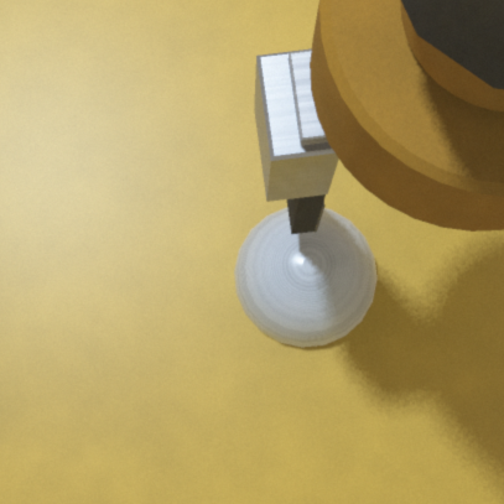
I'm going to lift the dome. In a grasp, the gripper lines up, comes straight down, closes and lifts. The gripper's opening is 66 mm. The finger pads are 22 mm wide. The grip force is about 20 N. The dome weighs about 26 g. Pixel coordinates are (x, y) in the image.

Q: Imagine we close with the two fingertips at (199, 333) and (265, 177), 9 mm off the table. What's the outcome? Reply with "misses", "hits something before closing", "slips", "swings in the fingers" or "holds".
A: slips
